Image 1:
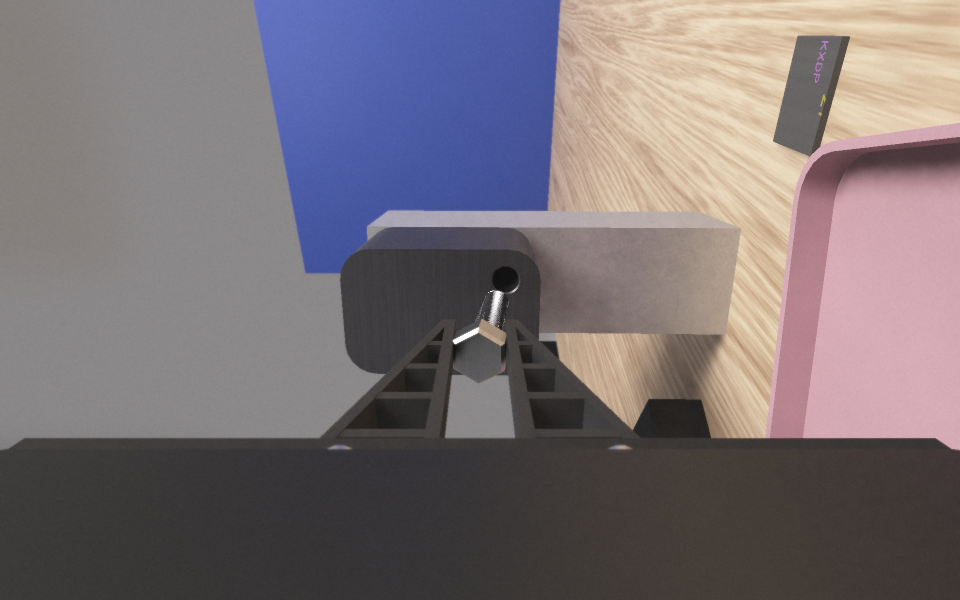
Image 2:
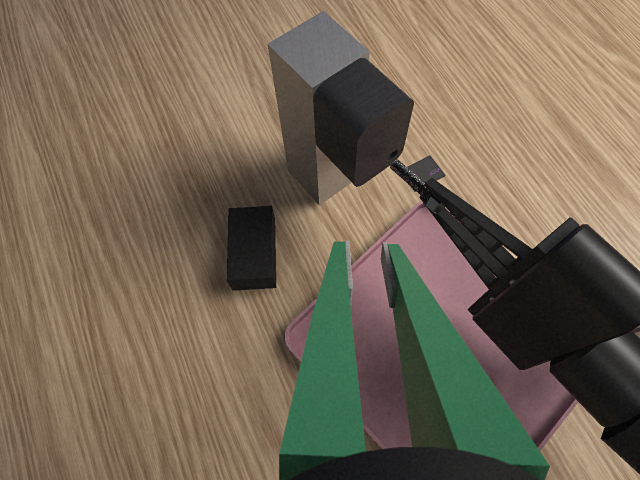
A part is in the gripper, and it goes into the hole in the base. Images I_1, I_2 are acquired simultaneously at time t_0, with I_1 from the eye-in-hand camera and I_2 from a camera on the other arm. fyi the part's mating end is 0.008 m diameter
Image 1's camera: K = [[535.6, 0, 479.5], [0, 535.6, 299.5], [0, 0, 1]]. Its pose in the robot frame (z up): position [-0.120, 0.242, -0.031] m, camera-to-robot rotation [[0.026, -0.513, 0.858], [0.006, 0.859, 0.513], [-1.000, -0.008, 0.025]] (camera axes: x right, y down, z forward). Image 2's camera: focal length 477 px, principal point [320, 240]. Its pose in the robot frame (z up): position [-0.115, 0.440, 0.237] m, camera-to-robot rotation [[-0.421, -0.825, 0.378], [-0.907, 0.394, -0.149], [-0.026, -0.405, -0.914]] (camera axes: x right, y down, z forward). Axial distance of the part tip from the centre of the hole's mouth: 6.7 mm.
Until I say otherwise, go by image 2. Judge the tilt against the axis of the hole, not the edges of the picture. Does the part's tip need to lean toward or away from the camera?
It needs to lean toward the camera.
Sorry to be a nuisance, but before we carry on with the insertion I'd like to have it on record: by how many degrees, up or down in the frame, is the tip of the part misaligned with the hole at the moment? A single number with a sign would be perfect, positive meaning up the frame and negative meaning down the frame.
-3°
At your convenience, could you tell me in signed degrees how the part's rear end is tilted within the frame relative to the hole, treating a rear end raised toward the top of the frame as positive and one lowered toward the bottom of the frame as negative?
+3°
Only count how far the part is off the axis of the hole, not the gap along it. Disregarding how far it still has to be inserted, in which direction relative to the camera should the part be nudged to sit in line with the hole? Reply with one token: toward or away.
away
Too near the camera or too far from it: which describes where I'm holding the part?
Too near the camera.
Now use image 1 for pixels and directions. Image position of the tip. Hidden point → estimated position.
[496, 301]
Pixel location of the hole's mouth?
[505, 280]
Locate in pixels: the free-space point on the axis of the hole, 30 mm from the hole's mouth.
[507, 309]
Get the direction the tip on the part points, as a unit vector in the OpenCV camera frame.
[0.13, -0.30, 0.95]
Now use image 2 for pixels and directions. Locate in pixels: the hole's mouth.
[392, 155]
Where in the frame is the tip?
[394, 163]
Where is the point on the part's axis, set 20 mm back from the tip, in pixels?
[415, 182]
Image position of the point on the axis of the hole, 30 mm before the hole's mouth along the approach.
[423, 185]
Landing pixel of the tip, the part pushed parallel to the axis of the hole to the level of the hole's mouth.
[387, 157]
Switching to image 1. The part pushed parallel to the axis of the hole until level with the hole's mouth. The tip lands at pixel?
[496, 295]
